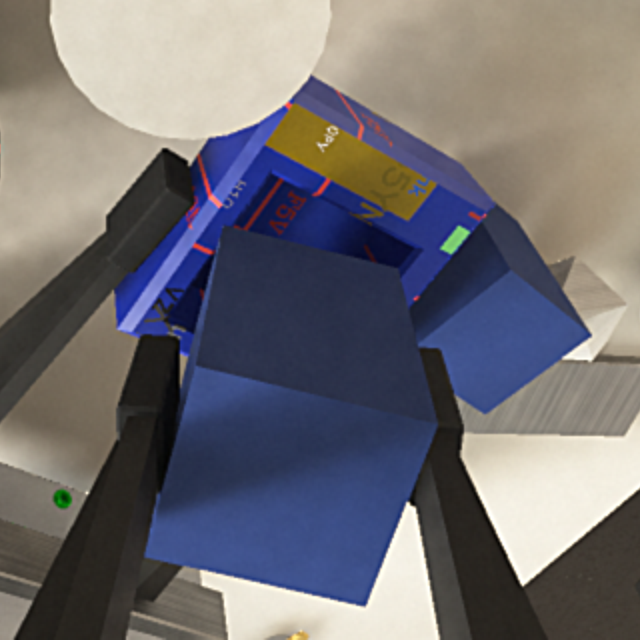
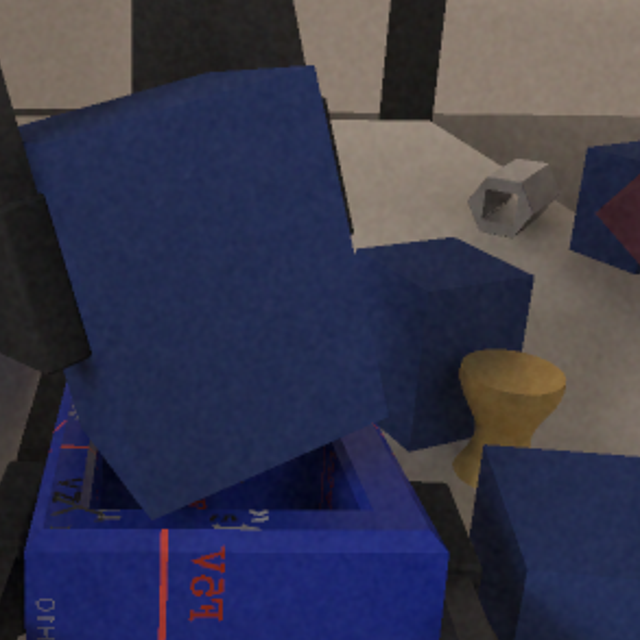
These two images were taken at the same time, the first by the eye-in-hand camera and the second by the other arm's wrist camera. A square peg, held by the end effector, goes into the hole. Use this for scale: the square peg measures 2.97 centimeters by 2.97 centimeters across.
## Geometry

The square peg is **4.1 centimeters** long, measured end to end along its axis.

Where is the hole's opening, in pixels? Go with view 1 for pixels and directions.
[295, 284]
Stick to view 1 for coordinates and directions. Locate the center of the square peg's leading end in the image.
[287, 323]
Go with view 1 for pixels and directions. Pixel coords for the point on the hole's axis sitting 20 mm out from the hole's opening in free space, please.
[325, 361]
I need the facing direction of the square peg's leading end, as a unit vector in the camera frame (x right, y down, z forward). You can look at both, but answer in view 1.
[0.04, -0.33, 0.94]
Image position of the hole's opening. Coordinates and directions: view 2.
[217, 444]
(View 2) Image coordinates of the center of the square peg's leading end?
[222, 422]
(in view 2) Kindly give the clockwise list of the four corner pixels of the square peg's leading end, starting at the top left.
[81, 427], [274, 351], [388, 416], [151, 520]
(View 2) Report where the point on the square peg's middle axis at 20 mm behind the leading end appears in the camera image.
[183, 273]
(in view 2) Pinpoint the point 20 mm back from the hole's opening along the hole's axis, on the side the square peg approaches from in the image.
[223, 298]
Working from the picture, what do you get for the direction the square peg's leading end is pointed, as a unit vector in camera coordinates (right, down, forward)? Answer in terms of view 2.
[0.24, 0.93, 0.26]
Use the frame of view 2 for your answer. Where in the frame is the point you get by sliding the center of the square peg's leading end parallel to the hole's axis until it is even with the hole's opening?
[221, 461]
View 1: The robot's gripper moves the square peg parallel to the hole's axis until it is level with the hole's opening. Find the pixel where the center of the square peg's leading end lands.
[280, 304]
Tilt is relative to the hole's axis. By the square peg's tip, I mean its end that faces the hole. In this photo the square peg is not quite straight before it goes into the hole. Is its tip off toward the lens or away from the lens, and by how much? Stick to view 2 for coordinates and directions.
Away from the lens, 2°
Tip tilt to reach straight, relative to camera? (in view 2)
2° toward the camera.
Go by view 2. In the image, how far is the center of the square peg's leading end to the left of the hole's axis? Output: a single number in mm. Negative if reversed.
-0.5
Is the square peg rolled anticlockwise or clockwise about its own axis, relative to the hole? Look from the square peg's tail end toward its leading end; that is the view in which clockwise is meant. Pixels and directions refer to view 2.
anticlockwise
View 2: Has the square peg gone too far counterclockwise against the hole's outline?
Yes
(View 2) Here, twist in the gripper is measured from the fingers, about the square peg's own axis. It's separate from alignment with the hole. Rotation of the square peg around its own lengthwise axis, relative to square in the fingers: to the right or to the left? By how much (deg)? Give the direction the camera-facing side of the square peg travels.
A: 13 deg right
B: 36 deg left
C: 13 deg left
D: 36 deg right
C
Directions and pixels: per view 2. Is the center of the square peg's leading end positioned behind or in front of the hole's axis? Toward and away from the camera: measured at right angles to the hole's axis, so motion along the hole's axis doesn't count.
in front
